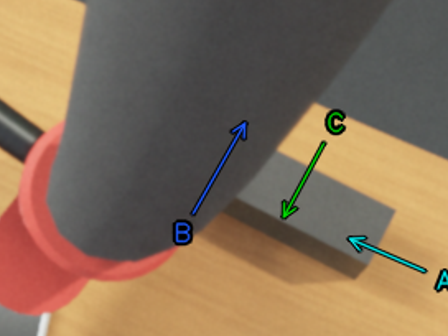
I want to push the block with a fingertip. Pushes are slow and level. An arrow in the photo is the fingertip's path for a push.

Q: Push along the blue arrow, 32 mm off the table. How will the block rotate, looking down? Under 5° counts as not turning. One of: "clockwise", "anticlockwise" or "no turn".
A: clockwise
